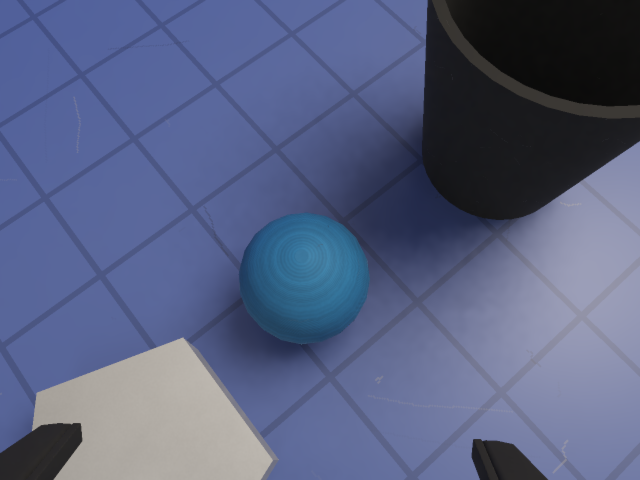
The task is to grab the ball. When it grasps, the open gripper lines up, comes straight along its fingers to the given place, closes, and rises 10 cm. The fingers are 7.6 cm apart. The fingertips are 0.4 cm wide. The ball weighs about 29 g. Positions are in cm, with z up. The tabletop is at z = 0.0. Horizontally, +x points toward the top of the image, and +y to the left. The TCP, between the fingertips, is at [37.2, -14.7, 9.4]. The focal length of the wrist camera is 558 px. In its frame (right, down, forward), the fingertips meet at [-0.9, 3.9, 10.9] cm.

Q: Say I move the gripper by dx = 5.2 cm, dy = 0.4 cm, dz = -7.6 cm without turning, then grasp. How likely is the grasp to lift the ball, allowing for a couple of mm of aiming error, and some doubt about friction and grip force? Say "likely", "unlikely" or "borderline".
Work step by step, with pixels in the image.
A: Open fingertips: [181, 285] and [394, 292]
Their height above the table: 1.8 cm
Way in: clear.
The fingers overlap it by 2.4 cm from their tips.
Width at the pads: 4.4 cm
Once gripped, the pads press on it about 10° from head-on.
Weight: about 29 g
Center of mass: [304, 277]
The pads can hold that.
Answer: likely

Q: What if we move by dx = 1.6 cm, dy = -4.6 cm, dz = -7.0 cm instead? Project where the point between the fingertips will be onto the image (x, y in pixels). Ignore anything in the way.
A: [439, 393]

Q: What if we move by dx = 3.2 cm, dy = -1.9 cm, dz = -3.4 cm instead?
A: [358, 318]

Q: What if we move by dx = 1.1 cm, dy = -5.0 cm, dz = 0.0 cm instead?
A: [523, 381]

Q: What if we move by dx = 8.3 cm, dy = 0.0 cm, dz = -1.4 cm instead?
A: [288, 117]

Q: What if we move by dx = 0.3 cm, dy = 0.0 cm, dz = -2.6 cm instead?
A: [285, 427]

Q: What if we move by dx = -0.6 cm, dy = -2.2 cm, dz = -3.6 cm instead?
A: [376, 466]

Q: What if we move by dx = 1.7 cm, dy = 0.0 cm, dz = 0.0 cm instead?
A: [277, 350]

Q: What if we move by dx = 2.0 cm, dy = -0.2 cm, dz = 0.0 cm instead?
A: [287, 334]
